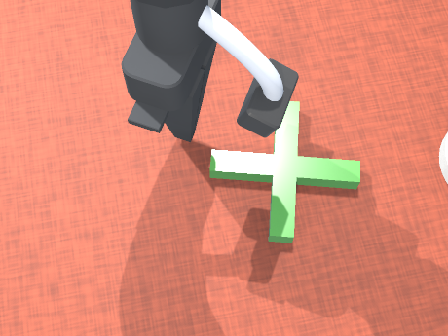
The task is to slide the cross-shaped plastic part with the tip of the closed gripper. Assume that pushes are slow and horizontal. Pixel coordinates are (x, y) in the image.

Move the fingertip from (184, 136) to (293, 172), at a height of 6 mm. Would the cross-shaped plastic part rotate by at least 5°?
No
